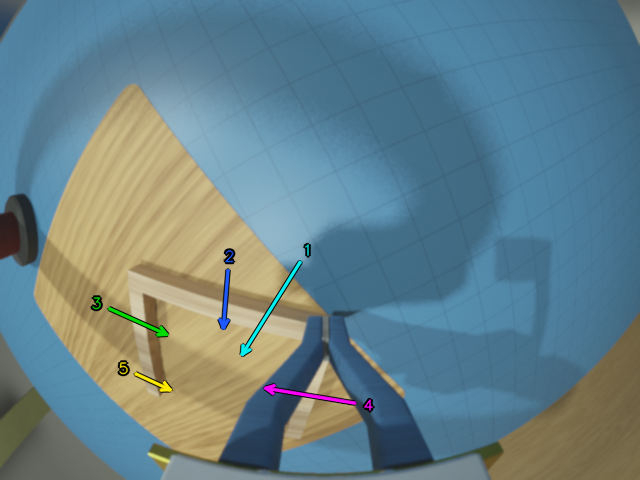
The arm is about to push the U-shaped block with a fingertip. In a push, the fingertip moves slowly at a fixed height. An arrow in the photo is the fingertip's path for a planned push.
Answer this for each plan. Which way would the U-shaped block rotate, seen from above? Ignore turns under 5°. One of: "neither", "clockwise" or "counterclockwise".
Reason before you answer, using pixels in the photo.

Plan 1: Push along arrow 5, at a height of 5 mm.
Center of mass: [220, 350]
Path: [135, 373] to [170, 389]
Looking along the push, its line passes 83 mm right of the center of mass.
Pushing on the right turns it counterclockwise.
Answer: counterclockwise
